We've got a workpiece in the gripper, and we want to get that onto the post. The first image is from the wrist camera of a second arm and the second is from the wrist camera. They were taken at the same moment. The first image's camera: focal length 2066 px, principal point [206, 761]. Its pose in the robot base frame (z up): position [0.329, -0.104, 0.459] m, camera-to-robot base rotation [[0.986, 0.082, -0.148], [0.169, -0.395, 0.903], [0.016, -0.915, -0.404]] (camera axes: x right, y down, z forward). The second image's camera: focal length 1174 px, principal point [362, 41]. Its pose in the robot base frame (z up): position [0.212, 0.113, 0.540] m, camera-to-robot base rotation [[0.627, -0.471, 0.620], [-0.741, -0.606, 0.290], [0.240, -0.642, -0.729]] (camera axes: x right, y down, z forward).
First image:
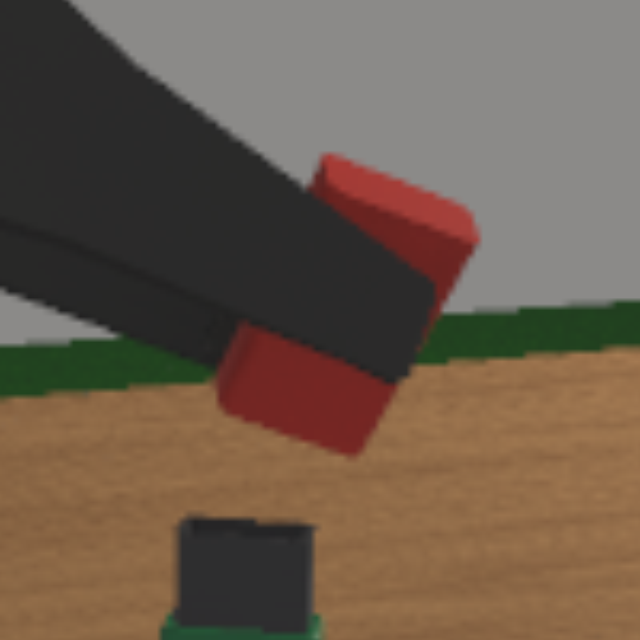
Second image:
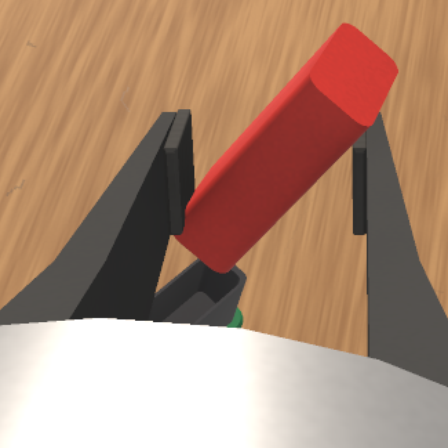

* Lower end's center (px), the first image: [287, 416]
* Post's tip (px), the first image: [245, 528]
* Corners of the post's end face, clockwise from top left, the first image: [184, 515], [316, 523], [309, 541], [173, 532]
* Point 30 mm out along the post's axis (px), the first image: [251, 306]
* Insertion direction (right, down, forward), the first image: [-0.02, 0.91, 0.40]
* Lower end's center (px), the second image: [219, 217]
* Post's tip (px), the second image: [190, 296]
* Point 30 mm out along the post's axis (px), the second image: [219, 190]
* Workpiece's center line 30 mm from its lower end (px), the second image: [340, 89]
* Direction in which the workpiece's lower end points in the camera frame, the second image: [-0.61, 0.66, 0.44]
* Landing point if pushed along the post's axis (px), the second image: [204, 268]
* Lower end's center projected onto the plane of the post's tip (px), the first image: [284, 526]
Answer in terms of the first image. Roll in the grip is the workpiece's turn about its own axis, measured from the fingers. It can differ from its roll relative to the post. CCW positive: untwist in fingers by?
+16.9°
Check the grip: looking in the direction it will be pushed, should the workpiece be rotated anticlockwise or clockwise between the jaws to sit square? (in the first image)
It should be rotated anticlockwise between the jaws.
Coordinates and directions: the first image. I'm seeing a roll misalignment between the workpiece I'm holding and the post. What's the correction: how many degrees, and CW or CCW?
16.8° CW
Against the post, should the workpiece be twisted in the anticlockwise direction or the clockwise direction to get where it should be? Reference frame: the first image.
clockwise
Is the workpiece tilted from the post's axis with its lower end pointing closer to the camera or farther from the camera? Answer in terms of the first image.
Farther
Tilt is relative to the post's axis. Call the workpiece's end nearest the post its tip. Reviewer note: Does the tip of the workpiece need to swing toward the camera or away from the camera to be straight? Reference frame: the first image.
The tip needs to swing 15.0° toward the camera.
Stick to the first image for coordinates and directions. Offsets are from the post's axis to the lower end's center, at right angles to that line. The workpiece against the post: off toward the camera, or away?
away
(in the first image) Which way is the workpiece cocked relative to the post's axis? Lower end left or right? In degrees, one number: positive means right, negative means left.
-23.0
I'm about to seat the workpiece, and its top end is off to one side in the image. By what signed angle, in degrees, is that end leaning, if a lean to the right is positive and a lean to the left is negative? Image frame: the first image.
23.0°
